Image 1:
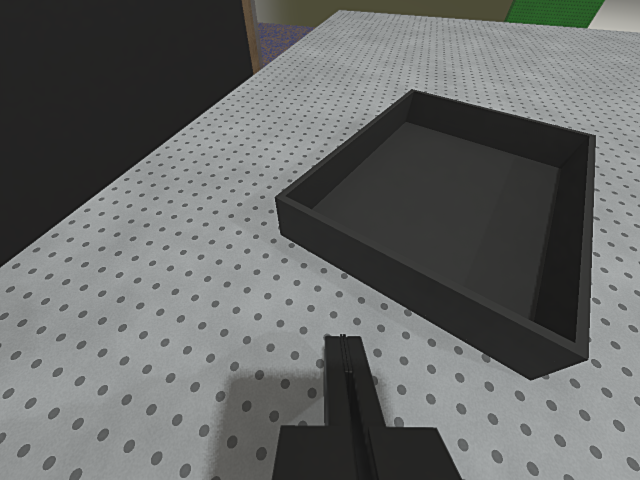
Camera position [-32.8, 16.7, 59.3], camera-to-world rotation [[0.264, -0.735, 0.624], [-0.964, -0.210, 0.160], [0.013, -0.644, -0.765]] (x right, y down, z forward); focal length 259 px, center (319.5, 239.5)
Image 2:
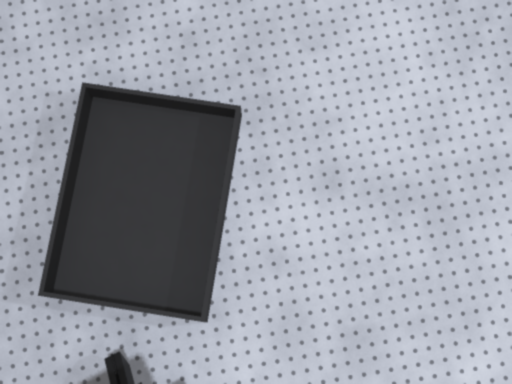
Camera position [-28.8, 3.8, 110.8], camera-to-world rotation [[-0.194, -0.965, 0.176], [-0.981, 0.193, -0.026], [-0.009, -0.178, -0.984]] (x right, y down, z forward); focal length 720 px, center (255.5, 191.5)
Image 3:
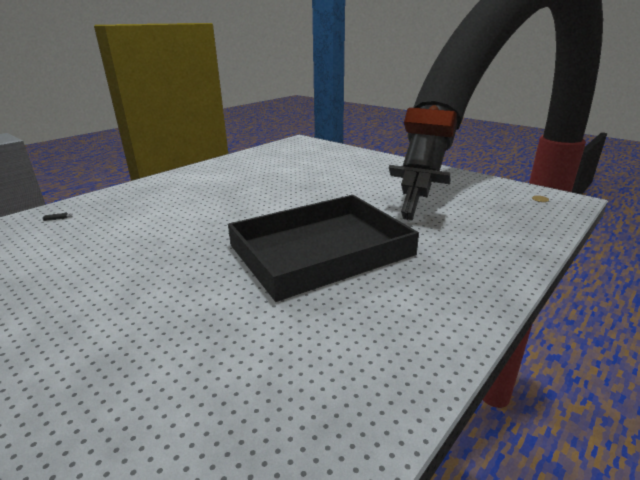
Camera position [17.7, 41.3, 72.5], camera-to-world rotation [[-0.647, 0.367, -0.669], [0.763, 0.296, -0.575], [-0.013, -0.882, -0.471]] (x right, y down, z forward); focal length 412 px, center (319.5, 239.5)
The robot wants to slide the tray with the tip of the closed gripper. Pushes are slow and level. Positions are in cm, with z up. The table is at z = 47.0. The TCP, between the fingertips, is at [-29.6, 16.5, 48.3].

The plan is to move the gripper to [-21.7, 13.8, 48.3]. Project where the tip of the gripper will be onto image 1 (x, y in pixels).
[417, 232]

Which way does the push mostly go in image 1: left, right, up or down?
up

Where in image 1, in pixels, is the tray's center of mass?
[445, 189]

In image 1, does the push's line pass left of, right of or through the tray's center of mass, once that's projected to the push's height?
Through it

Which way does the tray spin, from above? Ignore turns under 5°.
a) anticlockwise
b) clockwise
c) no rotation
c

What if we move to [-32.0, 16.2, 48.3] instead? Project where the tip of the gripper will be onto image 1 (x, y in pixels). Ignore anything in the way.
[337, 434]

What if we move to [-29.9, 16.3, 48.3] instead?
[346, 368]
